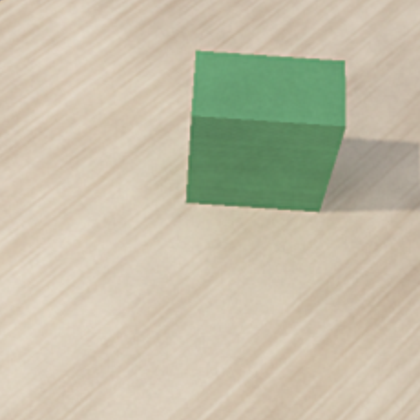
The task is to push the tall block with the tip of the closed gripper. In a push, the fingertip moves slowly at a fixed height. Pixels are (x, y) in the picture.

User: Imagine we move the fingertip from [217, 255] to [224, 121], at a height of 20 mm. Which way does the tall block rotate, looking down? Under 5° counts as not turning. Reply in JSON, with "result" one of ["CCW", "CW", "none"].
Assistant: {"result": "CW"}
